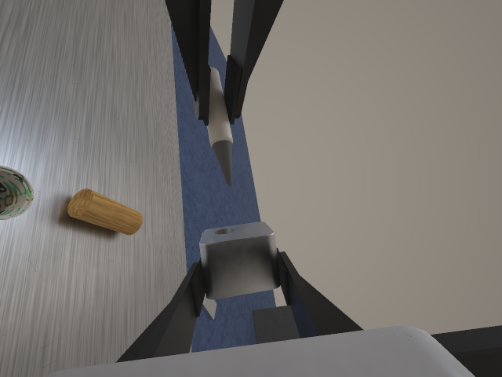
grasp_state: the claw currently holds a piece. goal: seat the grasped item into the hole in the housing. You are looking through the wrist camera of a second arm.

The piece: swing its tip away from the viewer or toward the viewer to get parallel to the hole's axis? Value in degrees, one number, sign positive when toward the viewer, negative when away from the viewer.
-20

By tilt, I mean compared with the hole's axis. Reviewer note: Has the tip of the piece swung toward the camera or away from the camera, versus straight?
The tip has swung 20° toward the camera.

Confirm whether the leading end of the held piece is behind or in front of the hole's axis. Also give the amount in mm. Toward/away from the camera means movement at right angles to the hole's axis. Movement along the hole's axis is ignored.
in front, 22.8 mm

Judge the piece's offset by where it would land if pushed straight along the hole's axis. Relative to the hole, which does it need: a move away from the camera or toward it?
away

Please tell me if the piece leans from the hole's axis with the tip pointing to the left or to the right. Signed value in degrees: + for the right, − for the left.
3

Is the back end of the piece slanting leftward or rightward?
It slants leftward.

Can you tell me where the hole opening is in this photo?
(224, 231)

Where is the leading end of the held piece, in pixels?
(230, 185)

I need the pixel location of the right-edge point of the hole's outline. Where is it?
(235, 229)

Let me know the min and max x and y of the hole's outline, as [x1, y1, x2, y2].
[214, 228, 235, 234]

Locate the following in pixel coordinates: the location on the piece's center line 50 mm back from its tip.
(210, 85)

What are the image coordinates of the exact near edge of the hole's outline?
(224, 233)

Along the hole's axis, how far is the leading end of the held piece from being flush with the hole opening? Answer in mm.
23.6 mm

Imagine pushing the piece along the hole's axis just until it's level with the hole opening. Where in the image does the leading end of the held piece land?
(237, 242)

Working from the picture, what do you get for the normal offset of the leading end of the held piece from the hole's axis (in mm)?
23.3 mm
